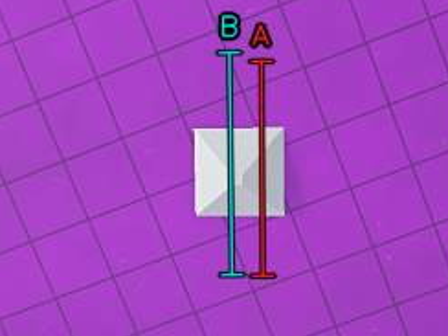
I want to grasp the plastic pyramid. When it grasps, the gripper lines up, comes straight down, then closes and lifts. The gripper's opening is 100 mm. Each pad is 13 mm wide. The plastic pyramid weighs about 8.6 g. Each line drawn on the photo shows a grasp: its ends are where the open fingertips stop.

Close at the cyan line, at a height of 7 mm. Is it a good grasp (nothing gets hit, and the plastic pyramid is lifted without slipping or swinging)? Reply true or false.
false
